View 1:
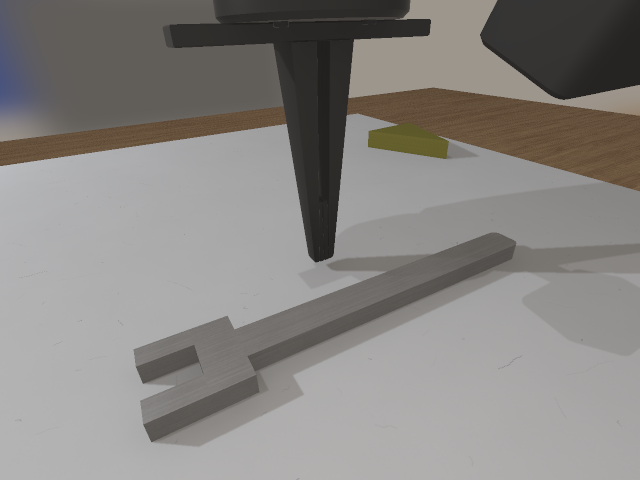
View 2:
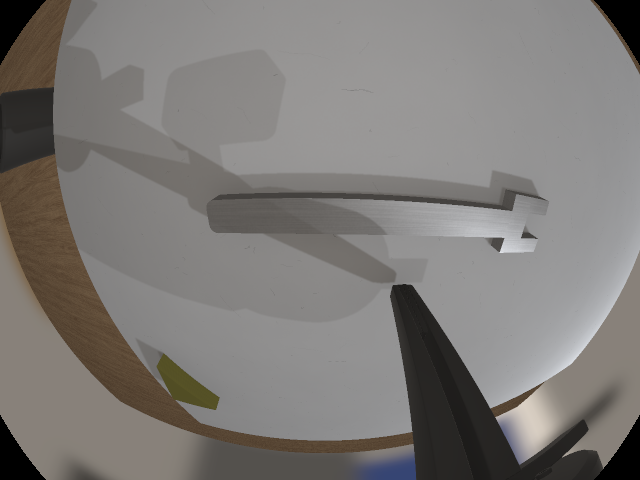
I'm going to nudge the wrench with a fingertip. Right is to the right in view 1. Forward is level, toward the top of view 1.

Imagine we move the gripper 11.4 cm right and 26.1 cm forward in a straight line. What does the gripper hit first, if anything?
The triangular block
